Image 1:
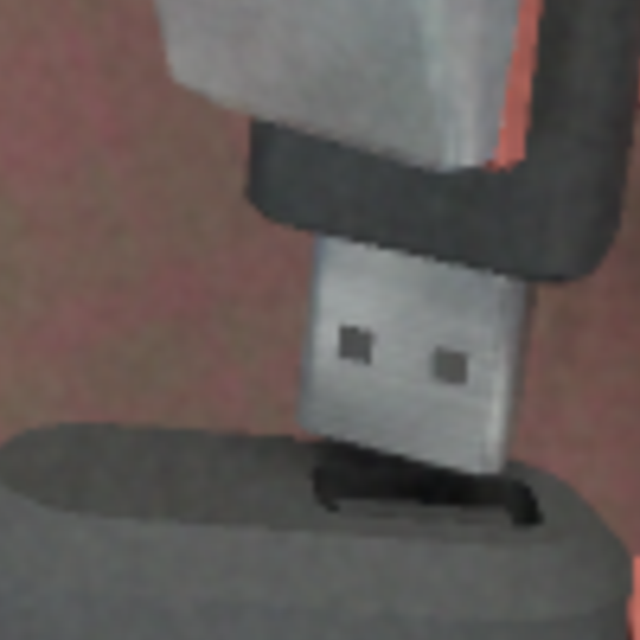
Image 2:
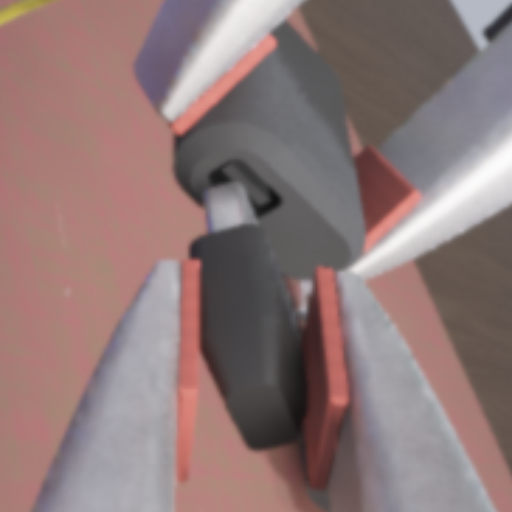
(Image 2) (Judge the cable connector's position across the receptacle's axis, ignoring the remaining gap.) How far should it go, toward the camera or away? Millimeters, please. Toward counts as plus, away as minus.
+2.3 mm
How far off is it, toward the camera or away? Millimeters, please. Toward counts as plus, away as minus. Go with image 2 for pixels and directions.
-2.3 mm
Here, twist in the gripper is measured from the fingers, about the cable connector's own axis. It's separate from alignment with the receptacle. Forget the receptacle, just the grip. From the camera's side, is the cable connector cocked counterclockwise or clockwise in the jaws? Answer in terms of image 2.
counterclockwise
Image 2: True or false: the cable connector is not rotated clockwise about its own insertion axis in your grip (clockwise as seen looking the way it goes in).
True
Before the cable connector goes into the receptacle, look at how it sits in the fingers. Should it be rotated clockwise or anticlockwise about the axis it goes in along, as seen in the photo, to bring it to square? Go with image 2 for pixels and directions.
It should be rotated clockwise.
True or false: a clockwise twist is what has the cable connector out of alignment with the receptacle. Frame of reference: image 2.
True
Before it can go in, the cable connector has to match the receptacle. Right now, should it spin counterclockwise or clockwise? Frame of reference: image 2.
counterclockwise
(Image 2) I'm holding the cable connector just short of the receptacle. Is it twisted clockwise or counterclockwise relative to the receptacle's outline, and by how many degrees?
Clockwise, 21 degrees.
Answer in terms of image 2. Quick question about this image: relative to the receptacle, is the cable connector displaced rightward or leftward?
It's displaced leftward.
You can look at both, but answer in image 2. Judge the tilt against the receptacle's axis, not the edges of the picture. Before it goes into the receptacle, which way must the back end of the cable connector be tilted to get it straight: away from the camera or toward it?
The back end must be tilted 3° away from the camera.
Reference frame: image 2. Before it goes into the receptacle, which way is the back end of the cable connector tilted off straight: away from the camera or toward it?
The back end is tilted 3° toward the camera.
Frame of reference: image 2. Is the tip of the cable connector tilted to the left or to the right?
The tip is tilted to the left.
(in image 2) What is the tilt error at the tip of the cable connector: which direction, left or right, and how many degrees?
Left, 5°
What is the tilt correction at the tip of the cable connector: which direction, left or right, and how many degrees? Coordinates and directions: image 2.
Right, 5°
